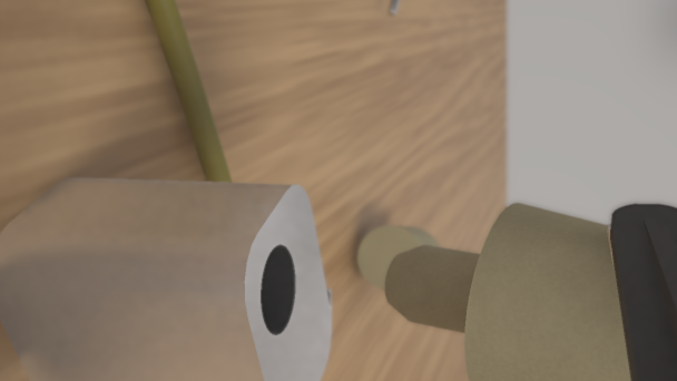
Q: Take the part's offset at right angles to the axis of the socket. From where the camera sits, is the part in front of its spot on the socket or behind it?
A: in front

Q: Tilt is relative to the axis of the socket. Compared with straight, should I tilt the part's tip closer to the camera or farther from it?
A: Closer to the camera.

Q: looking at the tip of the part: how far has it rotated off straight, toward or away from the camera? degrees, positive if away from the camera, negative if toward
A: +13°

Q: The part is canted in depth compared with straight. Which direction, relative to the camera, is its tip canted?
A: Away from the camera

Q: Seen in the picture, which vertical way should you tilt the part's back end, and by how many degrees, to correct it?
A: Up, 8°

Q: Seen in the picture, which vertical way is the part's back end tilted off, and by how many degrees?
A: Down, 8°

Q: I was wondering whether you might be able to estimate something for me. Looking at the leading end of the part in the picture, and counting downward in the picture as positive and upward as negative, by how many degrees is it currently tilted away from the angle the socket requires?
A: -8°

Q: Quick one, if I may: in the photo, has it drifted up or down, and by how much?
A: Up, 3.0 mm

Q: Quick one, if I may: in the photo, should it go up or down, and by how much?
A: Down, 3.0 mm
